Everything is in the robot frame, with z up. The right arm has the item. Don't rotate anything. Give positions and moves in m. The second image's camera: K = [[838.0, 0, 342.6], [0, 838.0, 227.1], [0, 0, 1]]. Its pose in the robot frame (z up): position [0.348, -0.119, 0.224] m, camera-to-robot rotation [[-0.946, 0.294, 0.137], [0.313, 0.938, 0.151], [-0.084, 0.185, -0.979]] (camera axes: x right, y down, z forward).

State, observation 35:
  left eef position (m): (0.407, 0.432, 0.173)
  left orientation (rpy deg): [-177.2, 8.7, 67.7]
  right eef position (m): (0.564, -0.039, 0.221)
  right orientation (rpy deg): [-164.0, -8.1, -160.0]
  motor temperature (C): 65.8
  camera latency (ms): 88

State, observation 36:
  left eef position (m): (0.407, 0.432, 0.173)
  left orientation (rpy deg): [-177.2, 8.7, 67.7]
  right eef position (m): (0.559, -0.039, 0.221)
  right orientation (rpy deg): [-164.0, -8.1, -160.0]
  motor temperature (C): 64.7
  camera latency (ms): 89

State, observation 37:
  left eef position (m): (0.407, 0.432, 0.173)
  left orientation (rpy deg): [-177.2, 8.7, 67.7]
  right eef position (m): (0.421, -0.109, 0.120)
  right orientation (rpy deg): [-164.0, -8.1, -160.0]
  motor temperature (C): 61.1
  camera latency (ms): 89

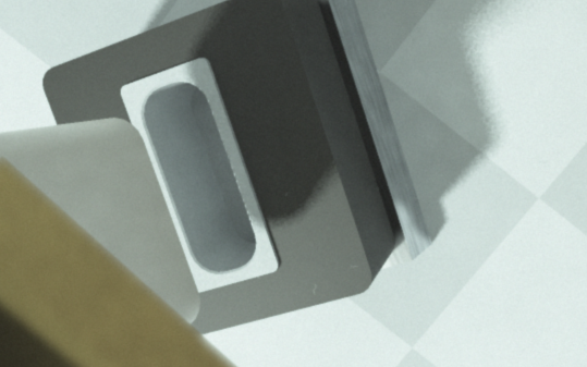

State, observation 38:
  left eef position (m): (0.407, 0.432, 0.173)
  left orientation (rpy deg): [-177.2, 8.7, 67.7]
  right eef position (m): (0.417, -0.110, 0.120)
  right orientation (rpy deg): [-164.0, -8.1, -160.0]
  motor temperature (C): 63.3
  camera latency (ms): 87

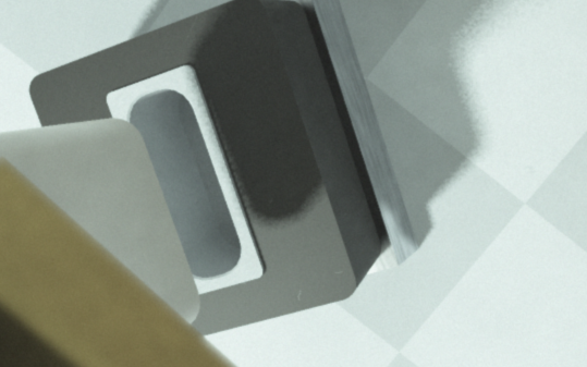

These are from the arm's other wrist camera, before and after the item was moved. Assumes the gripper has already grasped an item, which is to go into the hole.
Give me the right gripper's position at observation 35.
(0.564, -0.039, 0.221)

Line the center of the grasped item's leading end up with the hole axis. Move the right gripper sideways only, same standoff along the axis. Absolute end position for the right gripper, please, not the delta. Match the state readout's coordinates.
(0.418, -0.114, 0.120)

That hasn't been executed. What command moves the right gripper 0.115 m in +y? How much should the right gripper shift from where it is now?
(0.000, 0.115, 0.000)
